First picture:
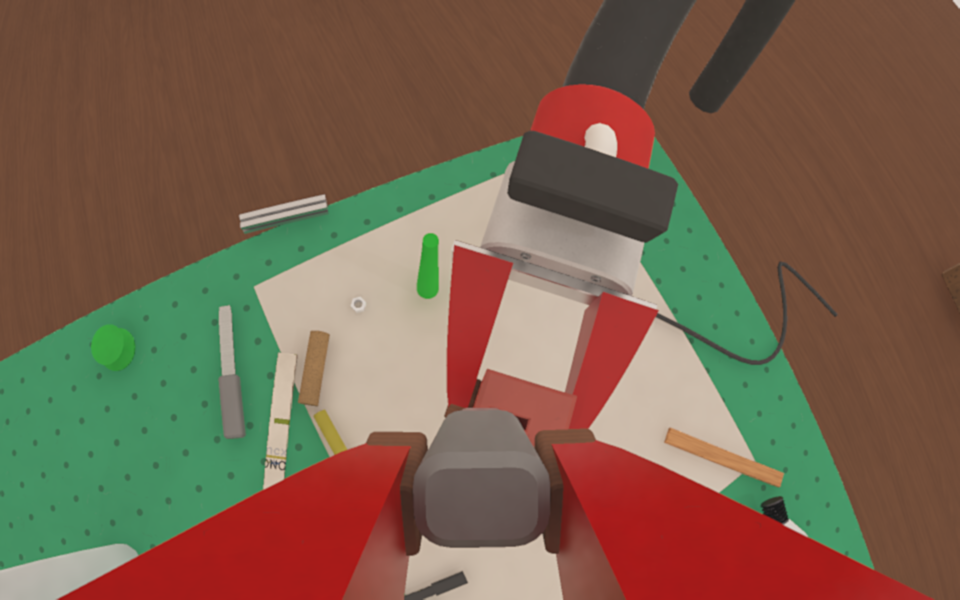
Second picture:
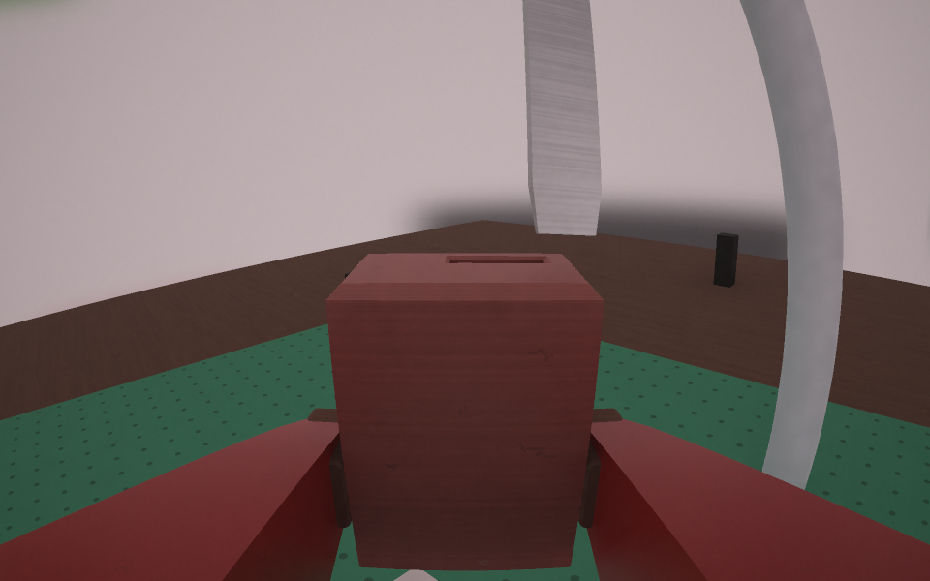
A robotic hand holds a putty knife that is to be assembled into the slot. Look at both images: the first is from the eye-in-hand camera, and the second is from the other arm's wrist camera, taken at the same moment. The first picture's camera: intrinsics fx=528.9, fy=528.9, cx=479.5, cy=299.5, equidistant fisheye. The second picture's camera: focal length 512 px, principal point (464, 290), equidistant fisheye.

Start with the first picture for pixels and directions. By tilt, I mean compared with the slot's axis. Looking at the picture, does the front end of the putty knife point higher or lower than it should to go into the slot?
higher

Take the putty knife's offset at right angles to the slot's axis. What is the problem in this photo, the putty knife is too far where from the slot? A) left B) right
A

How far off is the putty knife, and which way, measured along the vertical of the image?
3.2 mm toward the top

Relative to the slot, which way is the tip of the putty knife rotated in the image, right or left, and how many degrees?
Right, 4 degrees

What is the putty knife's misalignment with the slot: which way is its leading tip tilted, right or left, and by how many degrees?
Right, 4 degrees

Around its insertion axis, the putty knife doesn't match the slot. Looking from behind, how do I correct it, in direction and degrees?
Clockwise by 18°

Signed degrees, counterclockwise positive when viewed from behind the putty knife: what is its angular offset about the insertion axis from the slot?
+18

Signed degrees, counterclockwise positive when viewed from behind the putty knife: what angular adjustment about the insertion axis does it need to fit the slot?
-18
